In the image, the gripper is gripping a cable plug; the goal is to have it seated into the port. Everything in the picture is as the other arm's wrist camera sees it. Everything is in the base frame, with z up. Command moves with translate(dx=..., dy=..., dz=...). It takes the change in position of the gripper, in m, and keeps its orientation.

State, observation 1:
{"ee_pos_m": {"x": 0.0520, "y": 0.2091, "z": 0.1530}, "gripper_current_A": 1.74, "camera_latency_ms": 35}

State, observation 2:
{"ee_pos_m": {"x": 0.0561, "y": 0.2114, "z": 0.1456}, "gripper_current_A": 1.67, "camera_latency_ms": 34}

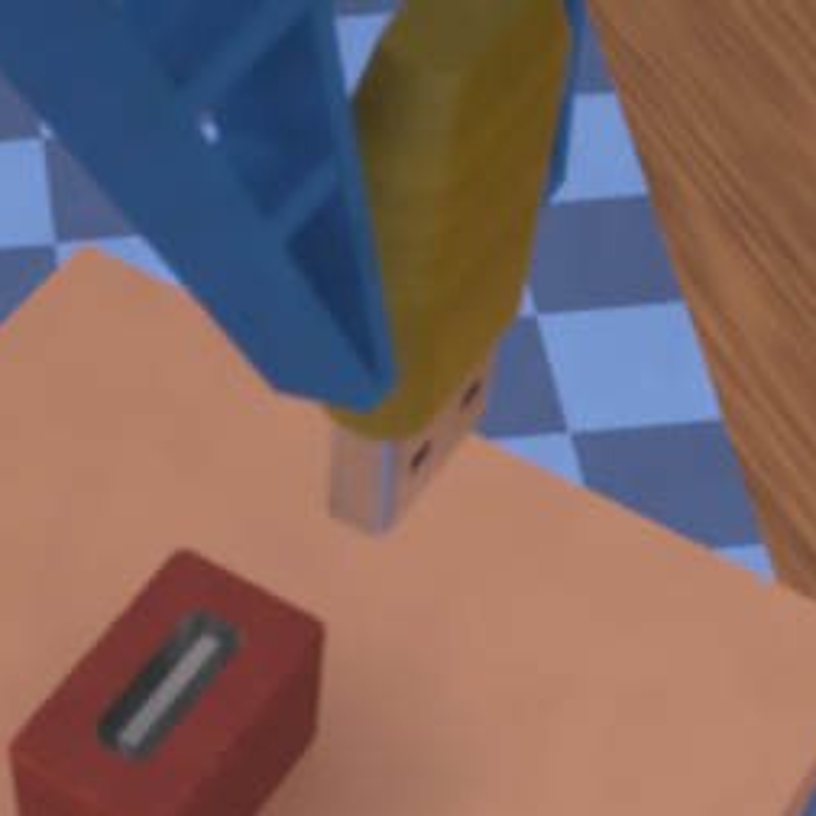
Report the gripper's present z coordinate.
0.1456 m
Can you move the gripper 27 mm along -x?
translate(dx=-0.0270, dy=0.0000, dz=0.0000)
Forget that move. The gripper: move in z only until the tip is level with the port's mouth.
translate(dx=0.0000, dy=0.0000, dz=-0.0287)
